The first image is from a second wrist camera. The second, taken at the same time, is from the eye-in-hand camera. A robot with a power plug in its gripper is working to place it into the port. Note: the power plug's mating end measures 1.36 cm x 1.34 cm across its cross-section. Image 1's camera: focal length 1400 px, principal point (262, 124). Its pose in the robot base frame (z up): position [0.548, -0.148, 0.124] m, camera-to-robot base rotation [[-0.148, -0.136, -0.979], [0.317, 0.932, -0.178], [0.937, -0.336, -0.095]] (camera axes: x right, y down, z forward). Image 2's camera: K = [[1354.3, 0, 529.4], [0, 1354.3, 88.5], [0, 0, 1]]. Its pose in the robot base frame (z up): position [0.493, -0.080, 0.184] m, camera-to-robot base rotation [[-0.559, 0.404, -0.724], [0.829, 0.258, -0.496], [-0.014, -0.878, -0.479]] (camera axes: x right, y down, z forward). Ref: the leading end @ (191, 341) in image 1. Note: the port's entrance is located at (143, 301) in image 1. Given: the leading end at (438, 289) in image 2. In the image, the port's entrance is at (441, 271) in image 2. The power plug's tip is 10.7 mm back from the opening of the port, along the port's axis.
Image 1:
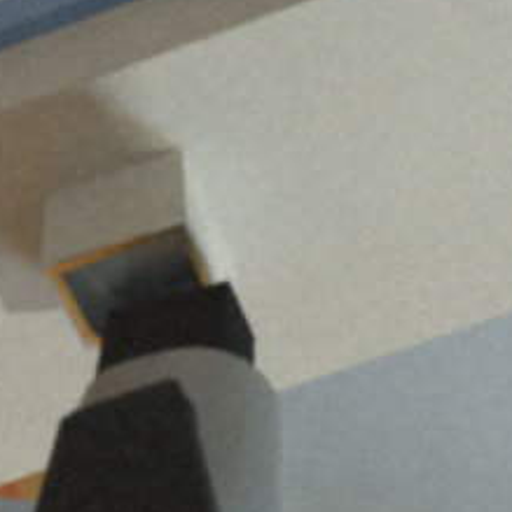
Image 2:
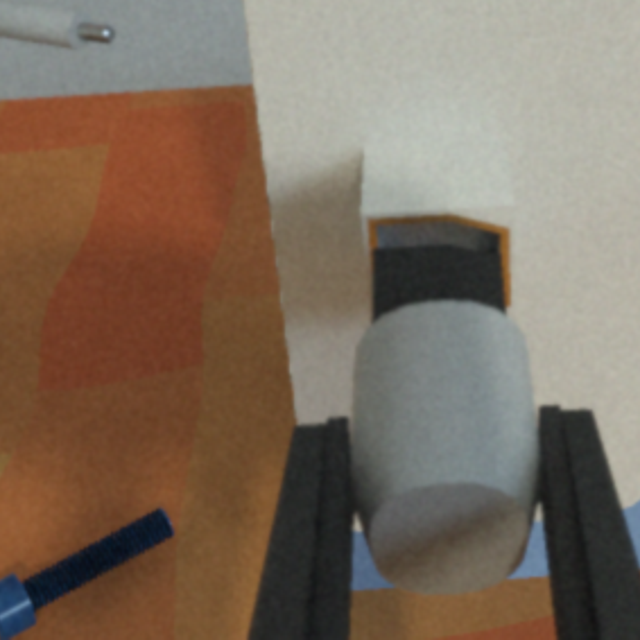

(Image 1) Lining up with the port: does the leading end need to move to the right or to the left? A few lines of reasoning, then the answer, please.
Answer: Leading end at (191, 341), port at (143, 301)
Gap along the axis ≈ 10.7 mm
Pushed straight in, it lands at (187, 283)
Its miss has a component of 45.0 px to the right
Scale that way ≈ 8.91 px/mm
Offset = 45.0 / 8.91 = 5.1 mm
=> Left
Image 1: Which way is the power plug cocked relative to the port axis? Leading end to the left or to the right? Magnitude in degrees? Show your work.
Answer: Leading end at (191, 341)
10 mm back along its center line: (183, 406)
If it were straight, that would be at (195, 403)
The difference has a component of 11.7 px to the left
At about 10.07 px/mm, that's 11.7 / 10.07 = 1.2 mm
Its back end leans asin(1.2 / 10) = 7° that way, so its leading end points to the right
=> 7° right
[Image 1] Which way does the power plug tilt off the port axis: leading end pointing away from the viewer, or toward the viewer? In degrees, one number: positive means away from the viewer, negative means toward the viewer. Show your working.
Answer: If it were straight, the power plug would be seen about 37° from end-on
It's seen about 40° from end-on
Its back end leans 40 - 37 = 3° away from the viewer, so its leading end points toward the viewer
=> -3
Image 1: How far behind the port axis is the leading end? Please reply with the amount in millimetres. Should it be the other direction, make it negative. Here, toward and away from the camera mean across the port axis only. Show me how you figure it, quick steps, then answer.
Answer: Image 1: leading end at (191, 341), port at (143, 301)
Image 2: leading end at (438, 289), port at (441, 271)
Let g be the gap along the axis, d the offset away from image 1's camera, and s the offset to the right in image 1
s ≈ 5.1 mm
In image 1 it looks 4.4 mm out along the axis: 0.58 g + 0.81 d - 0.02 s = 4.4
In image 2 it looks -0.3 mm across the axis (right is positive): 0.94 d + 0.33 s = -0.3
Solving: g = 10.7 mm, d = -2.1 mm
=> -2.1
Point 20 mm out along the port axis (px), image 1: (144, 417)
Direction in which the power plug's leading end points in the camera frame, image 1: [0.03, -0.51, 0.86]
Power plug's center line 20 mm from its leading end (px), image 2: (444, 434)
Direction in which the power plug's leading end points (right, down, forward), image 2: [-0.08, -0.58, 0.81]
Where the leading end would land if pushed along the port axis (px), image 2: (436, 233)
